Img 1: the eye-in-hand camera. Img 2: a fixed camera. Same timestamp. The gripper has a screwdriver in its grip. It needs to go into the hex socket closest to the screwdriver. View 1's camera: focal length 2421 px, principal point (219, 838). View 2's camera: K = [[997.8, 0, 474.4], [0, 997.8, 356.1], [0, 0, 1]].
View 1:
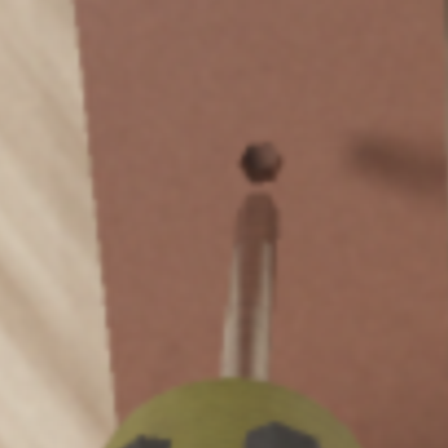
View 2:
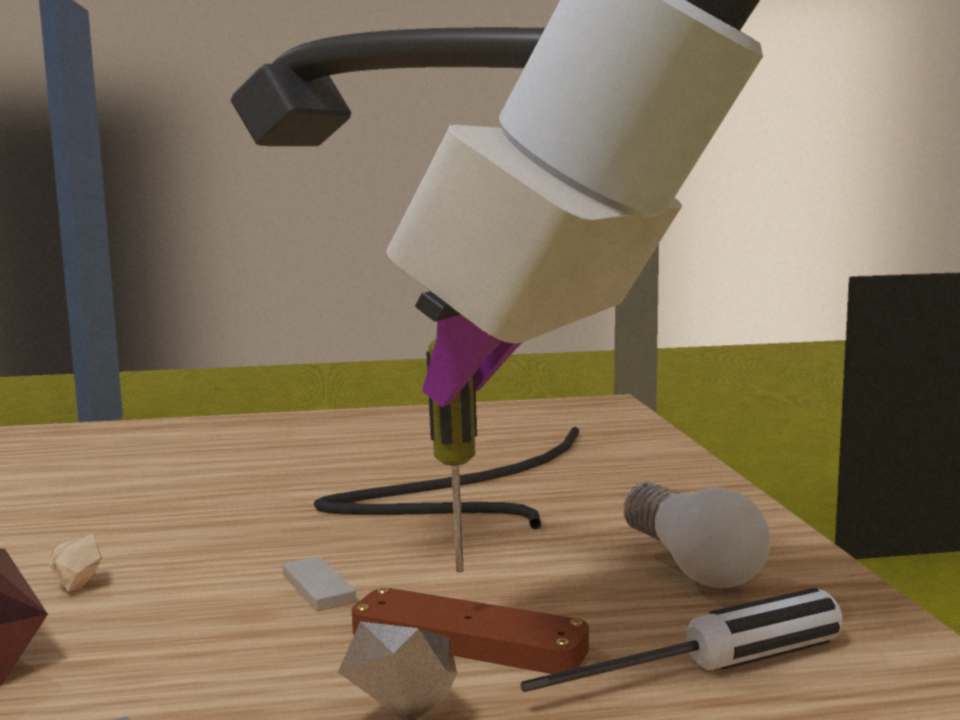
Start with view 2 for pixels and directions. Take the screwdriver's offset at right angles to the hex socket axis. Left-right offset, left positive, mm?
2.9 mm
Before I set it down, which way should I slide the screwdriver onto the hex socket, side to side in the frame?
Right
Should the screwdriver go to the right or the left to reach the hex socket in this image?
The right
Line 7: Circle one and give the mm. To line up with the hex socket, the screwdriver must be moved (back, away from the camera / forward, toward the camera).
Forward, toward the camera, 0.8 mm
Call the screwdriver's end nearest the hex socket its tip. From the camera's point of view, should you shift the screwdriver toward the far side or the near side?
The near side
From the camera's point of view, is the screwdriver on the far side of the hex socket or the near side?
The far side
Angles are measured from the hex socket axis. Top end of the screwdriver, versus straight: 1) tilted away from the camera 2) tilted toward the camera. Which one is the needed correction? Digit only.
1
